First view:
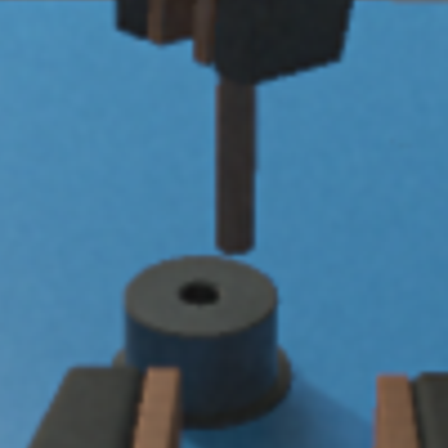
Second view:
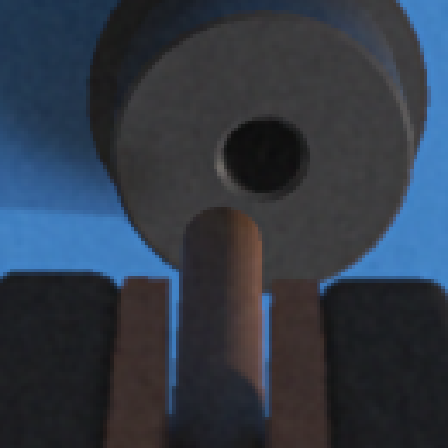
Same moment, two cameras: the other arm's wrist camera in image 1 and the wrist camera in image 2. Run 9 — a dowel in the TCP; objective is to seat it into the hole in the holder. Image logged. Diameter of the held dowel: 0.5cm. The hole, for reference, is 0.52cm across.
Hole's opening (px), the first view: (200, 292)
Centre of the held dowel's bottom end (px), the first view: (234, 245)
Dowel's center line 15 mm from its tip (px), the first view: (236, 137)
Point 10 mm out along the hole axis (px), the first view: (200, 223)
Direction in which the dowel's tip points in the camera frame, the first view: [-0.01, 0.83, 0.55]
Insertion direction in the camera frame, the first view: [0.00, 0.84, 0.54]
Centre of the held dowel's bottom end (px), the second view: (221, 243)
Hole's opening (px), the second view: (262, 158)
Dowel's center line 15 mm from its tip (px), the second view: (219, 341)
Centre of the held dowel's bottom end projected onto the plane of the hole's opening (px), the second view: (220, 205)
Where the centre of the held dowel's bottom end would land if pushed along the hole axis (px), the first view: (234, 291)
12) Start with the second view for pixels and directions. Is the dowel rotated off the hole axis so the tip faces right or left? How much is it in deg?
1° right
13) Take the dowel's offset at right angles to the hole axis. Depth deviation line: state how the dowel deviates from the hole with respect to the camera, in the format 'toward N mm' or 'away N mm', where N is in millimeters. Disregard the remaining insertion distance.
away 3.1 mm
